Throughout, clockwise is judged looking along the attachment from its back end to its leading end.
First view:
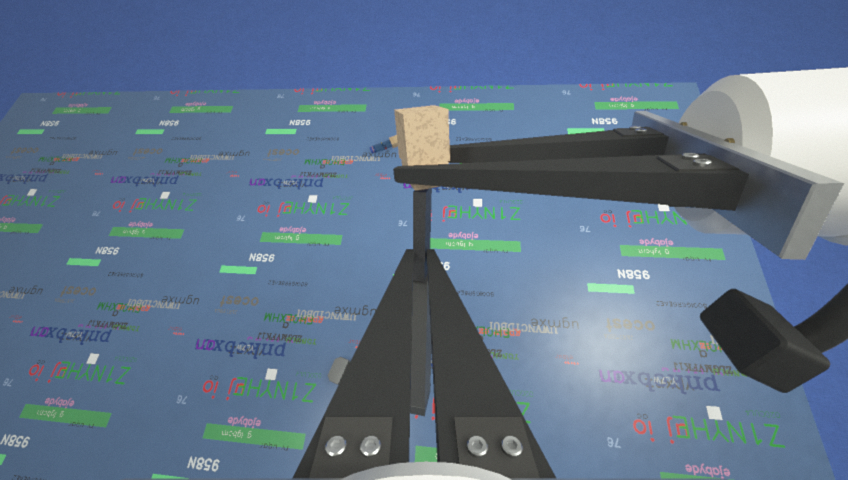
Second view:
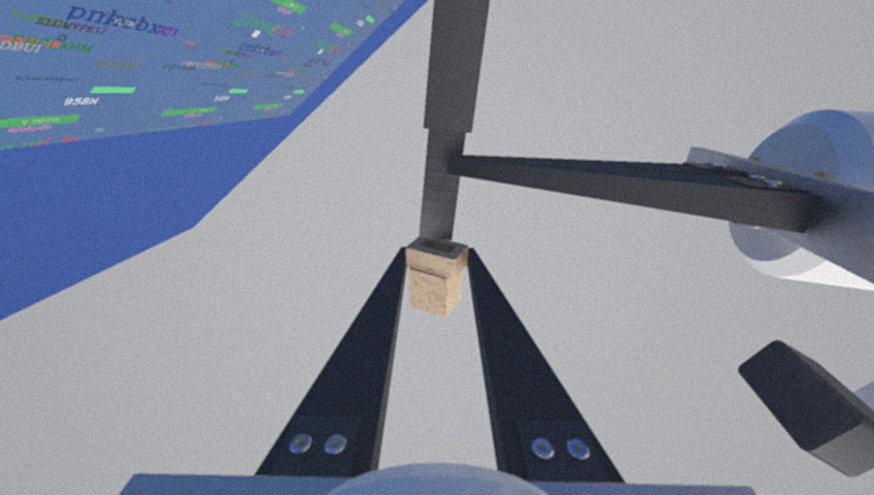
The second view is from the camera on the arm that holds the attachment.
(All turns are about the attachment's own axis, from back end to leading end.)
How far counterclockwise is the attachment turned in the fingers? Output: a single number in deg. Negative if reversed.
+27

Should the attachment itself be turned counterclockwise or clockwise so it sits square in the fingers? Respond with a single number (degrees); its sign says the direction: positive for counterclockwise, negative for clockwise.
-27
